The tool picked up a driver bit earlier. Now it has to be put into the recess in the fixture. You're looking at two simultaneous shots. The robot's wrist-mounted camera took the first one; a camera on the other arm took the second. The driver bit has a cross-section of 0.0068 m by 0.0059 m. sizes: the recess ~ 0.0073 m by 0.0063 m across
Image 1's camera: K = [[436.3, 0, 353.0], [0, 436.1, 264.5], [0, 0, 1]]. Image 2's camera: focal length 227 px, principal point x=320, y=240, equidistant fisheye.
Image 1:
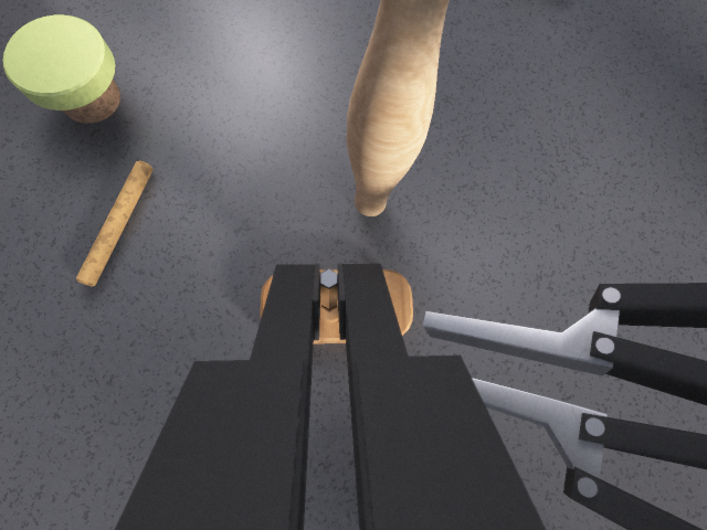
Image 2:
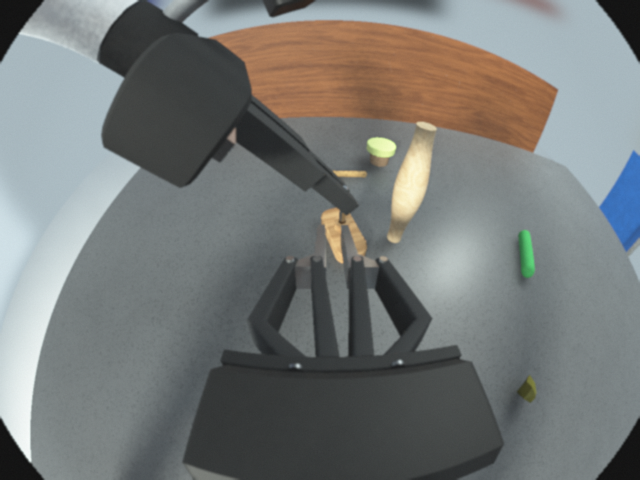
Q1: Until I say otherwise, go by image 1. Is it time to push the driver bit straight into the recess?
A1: Yes. It's lined up and straight, so slide it straight in.
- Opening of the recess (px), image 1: x=329, y=301
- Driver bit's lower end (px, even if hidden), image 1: x=329, y=300
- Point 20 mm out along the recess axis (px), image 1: x=329, y=291
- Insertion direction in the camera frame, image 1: [-0.05, 0.26, 0.96]
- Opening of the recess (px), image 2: x=342, y=221
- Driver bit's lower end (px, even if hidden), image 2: x=342, y=219
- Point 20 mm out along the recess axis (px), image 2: x=343, y=205
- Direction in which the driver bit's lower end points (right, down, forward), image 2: [0.02, 0.63, 0.78]
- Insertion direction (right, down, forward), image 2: [0.02, 0.63, 0.78]
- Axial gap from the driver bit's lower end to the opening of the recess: 2.0 mm
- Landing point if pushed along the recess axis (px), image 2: x=342, y=221
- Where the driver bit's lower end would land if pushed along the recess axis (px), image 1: x=329, y=301
